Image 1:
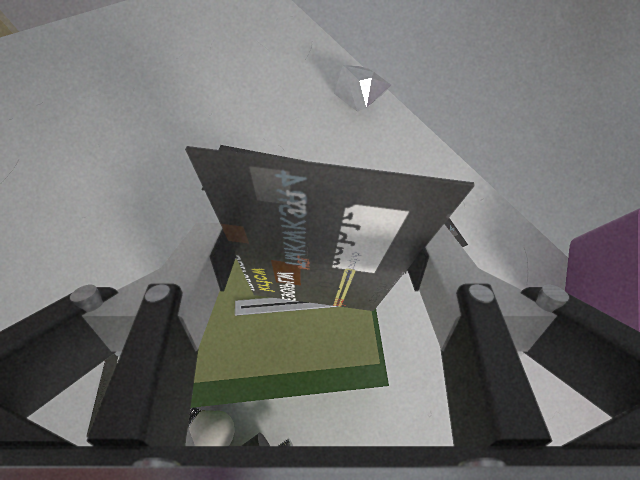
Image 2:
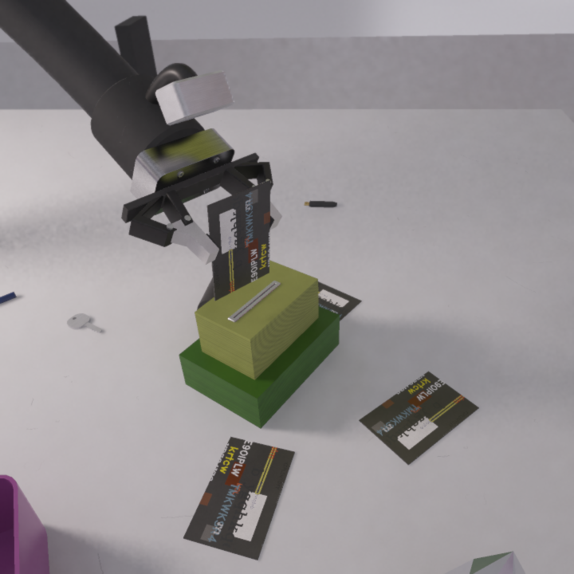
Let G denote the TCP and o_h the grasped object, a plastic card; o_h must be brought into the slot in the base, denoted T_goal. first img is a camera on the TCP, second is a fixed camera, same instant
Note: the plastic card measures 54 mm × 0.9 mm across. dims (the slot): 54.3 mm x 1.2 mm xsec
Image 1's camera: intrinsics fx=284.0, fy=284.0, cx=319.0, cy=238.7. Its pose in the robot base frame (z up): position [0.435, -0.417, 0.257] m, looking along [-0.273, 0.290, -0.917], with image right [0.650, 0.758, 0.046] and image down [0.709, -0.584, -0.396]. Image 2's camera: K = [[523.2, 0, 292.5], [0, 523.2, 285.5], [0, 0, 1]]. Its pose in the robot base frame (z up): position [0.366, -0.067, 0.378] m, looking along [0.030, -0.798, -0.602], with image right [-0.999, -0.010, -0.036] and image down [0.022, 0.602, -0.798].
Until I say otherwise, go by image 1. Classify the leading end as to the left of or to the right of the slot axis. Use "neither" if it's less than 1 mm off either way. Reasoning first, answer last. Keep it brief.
Leading end at [313, 302], slot at [295, 302]
Gap along the axis ≈ 17.7 mm
Pushed straight in, it lands at [312, 309]
Its miss has a component of 17.7 px to the right
Scale that way ≈ 1.97 px/mm
Offset = 17.7 / 1.97 = 9.0 mm
=> right

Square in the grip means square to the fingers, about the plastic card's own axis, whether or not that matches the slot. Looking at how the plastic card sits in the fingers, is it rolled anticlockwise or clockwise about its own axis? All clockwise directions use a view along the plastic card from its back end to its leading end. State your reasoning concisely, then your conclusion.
Across its leading end, its midline runs from [257, 294] to [370, 309]
Square in the fingers, that would run from [256, 301] to [370, 303]
So it's rolled about 7° clockwise
=> clockwise

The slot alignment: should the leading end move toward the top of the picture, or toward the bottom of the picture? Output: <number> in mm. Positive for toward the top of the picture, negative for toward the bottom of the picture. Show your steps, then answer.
Leading end at [313, 302], slot at [295, 302]
Gap along the axis ≈ 17.7 mm
Pushed straight in, it lands at [312, 309]
Its miss has a component of 6.2 px toward the bottom of the picture
Scale that way ≈ 1.99 px/mm
Offset = 6.2 / 1.99 = 3.1 mm
=> 3.1

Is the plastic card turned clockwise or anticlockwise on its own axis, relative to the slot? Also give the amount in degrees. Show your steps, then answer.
Across its leading end, its midline runs from [257, 294] to [370, 309]
Matched to the slot, that would run from [255, 306] to [369, 297]
So it's rolled about 12° clockwise
=> clockwise, 12°

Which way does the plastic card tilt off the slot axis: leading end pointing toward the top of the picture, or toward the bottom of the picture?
down

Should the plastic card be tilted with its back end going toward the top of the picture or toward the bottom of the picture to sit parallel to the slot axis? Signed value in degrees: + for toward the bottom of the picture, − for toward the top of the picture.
6

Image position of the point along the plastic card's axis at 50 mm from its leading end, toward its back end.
[319, 252]

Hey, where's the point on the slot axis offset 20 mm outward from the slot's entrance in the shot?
[293, 294]

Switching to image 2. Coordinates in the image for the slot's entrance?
[255, 299]

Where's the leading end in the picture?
[242, 286]

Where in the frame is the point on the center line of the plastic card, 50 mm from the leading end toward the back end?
[241, 235]

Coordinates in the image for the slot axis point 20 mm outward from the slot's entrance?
[253, 280]

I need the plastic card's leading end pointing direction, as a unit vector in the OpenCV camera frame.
[-0.04, 0.75, 0.66]

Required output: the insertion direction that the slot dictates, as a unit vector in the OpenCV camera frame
[0.04, 0.80, 0.60]

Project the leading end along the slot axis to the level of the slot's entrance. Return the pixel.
[244, 303]
